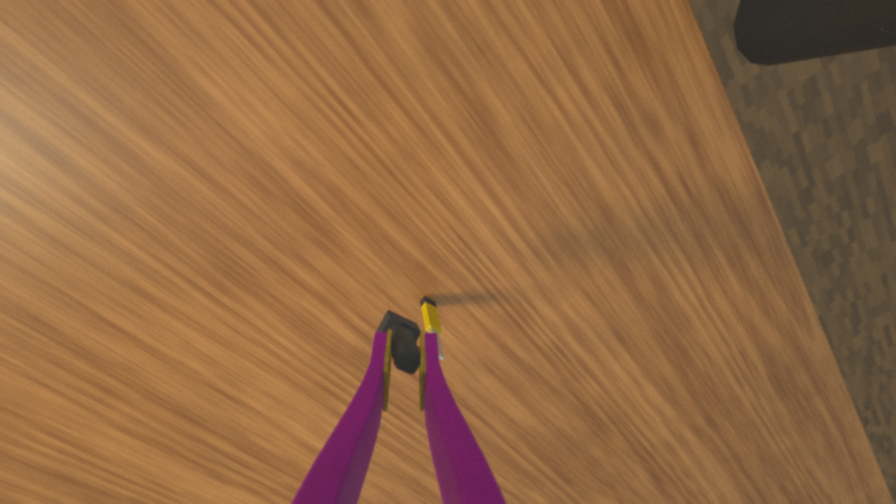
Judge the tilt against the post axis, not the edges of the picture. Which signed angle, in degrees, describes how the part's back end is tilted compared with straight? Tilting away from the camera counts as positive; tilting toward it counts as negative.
-16°
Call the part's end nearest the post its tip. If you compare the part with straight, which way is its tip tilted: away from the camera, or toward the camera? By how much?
Away from the camera, 16 degrees
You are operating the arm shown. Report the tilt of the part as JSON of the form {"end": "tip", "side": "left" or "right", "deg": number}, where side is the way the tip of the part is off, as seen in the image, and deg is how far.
{"end": "tip", "side": "left", "deg": 6}
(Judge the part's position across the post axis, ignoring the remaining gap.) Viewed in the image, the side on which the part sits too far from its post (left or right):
Left
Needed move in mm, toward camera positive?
-28.1 mm
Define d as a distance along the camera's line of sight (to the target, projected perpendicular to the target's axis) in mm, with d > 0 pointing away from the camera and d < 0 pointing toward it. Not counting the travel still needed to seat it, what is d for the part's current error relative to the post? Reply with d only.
-28.1
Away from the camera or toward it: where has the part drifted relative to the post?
Toward it
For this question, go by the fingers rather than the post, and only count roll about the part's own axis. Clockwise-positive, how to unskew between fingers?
-27°
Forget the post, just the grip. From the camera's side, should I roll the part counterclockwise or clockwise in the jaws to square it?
counterclockwise
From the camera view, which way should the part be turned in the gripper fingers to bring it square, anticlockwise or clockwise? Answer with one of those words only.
anticlockwise
